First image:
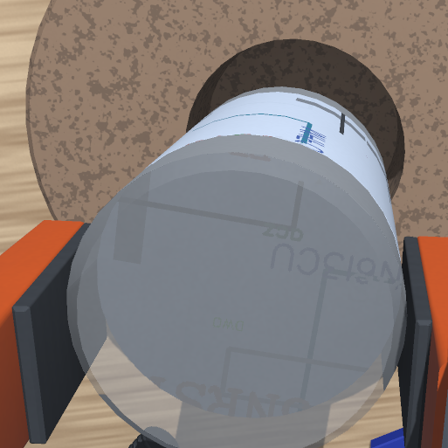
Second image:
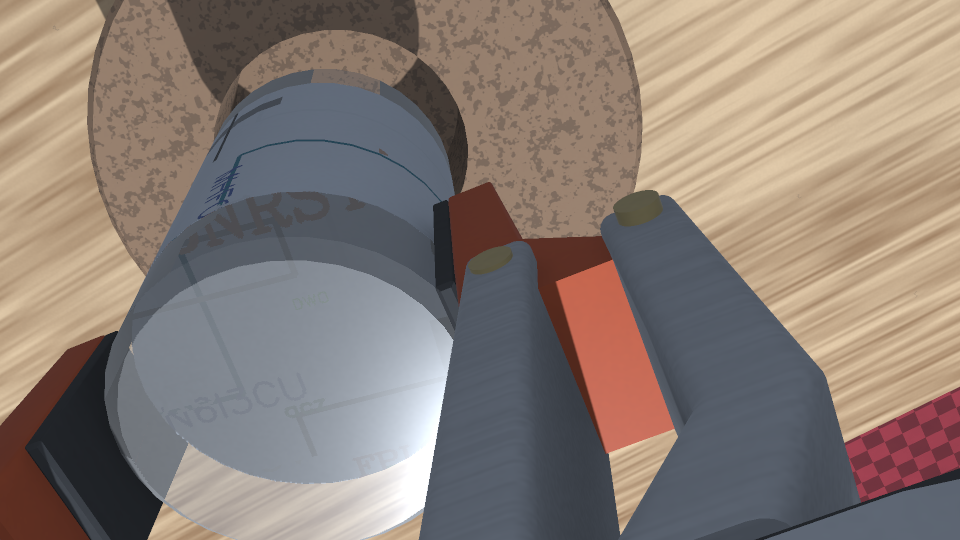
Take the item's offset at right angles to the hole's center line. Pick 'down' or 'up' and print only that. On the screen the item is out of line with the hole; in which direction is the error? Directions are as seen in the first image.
down
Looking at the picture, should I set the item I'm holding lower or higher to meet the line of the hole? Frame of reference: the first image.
higher
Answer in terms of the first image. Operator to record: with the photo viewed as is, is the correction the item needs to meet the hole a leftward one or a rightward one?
Rightward
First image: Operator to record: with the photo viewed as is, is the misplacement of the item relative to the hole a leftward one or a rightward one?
Leftward
